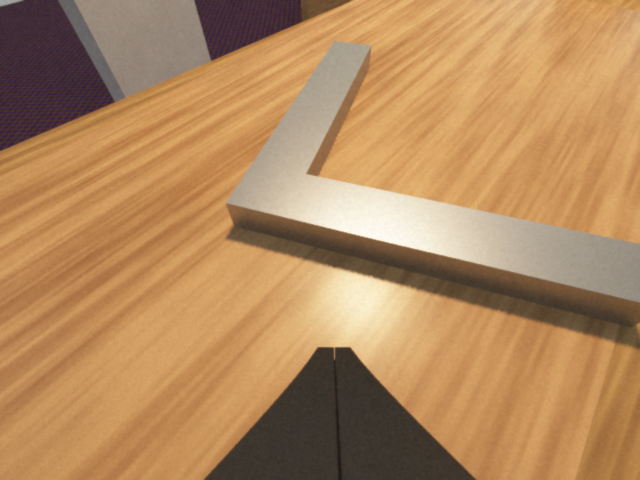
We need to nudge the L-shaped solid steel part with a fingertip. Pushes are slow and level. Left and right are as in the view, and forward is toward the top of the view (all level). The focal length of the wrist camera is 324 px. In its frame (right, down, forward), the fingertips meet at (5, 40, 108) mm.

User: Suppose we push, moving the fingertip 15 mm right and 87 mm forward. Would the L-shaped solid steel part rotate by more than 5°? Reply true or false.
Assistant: false

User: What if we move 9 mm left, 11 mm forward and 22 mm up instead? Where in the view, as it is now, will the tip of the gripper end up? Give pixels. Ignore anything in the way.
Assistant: (304, 299)
